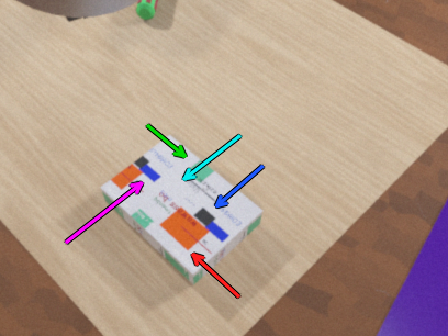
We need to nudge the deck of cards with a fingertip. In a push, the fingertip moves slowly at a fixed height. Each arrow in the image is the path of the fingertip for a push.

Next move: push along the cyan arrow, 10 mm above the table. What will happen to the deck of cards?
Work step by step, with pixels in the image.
The push goes from [239, 136] to [184, 178].
In the image, it goes mostly left.
The center of mass is at [181, 205].
The push's line passes above the center of mass.
Pushing left, above the center of mass, turns it counterclockwise.
Answer: It slides, and turns counterclockwise by about 15° (seen from above).
